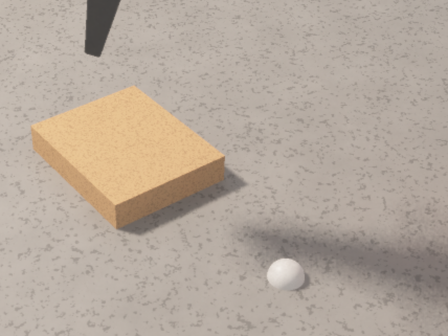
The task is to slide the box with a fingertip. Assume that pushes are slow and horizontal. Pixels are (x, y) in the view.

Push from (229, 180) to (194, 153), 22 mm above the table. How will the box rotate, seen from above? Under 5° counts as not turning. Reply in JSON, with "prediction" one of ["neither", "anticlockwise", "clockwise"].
{"prediction": "anticlockwise"}
